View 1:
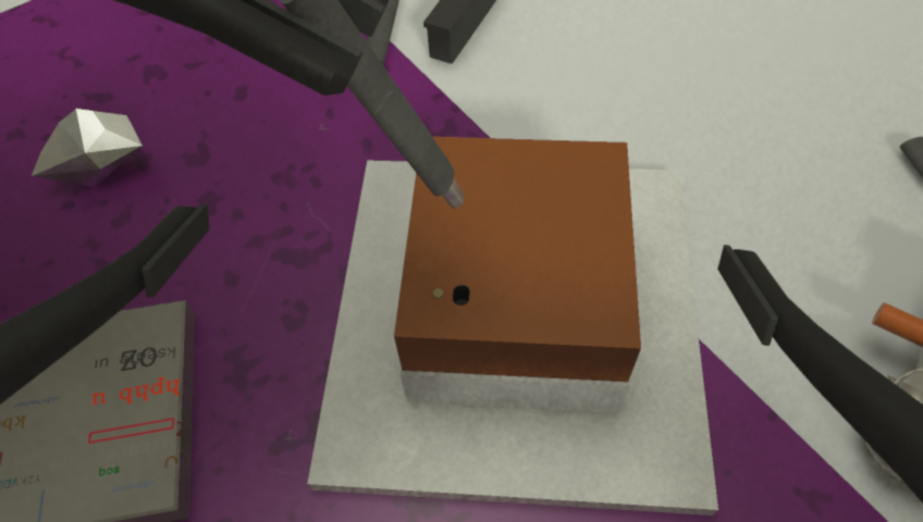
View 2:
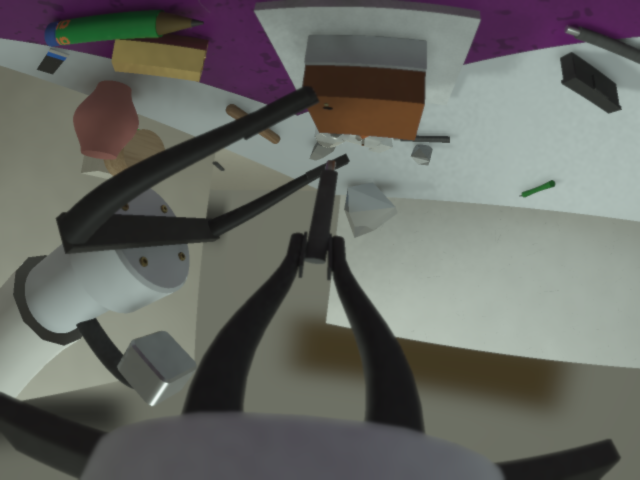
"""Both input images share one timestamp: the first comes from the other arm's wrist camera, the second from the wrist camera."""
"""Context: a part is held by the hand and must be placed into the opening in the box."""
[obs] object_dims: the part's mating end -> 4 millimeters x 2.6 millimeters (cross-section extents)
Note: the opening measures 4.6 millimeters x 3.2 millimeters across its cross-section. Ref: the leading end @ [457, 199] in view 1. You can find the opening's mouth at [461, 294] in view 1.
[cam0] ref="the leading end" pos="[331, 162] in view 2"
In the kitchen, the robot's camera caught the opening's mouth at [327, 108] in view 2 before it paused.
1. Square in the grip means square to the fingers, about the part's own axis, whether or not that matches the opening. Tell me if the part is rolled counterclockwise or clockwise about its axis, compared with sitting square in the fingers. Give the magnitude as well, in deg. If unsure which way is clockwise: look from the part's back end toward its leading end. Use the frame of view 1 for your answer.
counterclockwise, 7°
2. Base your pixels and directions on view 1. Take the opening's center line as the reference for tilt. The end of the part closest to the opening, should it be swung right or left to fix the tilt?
It should be swung left.
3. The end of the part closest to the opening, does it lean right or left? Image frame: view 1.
It leans right.
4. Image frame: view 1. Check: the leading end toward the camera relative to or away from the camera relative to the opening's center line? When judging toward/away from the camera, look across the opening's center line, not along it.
away
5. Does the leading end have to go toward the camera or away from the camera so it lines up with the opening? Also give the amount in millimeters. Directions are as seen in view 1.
toward, 4.1 mm
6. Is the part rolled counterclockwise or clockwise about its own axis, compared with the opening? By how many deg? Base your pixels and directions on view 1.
clockwise, 2°
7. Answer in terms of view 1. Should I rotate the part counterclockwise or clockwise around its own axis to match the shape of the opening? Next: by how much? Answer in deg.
counterclockwise, 2°
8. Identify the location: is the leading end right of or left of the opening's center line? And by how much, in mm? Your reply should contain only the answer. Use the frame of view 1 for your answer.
right, 0.5 mm
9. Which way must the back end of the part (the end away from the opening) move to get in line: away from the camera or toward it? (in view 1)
Toward it
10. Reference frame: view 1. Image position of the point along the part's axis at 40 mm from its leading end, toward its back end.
[323, 18]
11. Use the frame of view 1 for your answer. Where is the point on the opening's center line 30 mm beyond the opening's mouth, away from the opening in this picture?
[454, 201]
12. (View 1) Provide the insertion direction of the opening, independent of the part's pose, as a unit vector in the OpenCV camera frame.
[0.04, 0.54, 0.84]
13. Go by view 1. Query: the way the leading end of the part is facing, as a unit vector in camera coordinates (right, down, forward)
[0.44, 0.53, 0.73]
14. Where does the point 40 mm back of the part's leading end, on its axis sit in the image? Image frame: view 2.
[317, 246]
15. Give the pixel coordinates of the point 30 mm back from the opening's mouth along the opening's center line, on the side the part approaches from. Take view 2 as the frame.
[320, 172]
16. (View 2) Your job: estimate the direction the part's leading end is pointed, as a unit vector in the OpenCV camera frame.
[0.15, -0.90, 0.40]
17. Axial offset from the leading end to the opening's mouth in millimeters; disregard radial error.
25.0 mm
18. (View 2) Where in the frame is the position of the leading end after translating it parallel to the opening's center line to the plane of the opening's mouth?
[337, 108]
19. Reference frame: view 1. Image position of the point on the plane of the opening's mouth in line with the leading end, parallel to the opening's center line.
[462, 276]
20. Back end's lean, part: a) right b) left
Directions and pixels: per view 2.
b
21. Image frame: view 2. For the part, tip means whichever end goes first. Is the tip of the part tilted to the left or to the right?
The tip is tilted to the right.
